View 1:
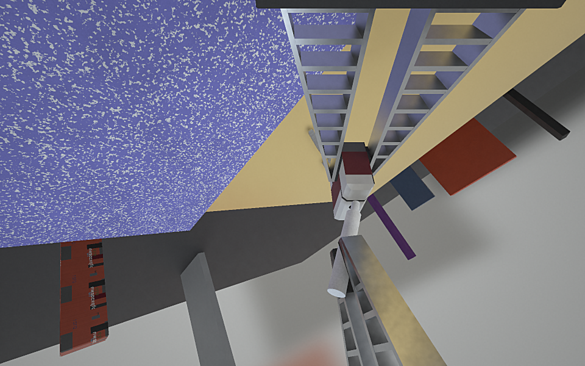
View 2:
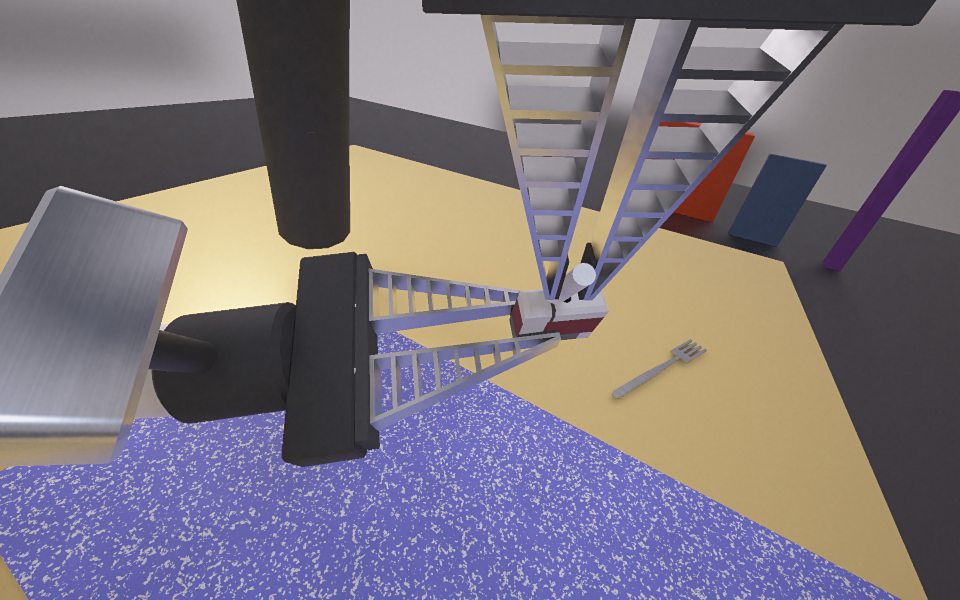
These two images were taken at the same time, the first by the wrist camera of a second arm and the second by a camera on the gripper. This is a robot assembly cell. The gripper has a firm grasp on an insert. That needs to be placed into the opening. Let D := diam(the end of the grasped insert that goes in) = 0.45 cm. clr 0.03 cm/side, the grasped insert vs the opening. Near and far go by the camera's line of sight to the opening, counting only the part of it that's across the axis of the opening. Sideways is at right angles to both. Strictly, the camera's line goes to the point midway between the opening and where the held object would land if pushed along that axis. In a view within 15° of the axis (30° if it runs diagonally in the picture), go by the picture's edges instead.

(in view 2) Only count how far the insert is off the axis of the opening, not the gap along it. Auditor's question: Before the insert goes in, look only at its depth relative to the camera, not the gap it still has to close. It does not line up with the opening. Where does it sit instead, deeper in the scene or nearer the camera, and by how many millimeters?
Nearer the camera, 5 mm
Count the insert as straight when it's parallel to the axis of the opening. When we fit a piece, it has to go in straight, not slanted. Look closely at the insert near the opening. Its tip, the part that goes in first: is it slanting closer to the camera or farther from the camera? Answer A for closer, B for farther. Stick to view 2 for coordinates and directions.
B
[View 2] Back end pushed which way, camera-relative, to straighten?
Away from the camera.
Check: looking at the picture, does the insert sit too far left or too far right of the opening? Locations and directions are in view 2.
Too far left
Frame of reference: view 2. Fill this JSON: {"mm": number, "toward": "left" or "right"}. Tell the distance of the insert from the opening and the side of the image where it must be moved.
{"mm": 5, "toward": "right"}
